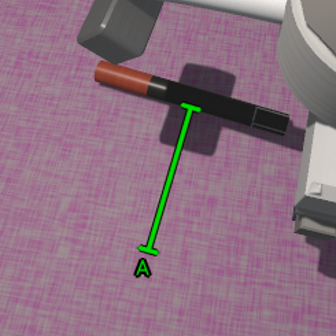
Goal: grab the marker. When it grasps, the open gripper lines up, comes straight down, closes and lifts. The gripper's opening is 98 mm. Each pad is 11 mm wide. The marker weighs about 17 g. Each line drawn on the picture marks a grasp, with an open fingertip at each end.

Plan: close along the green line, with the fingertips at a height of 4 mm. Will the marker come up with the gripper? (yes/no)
no
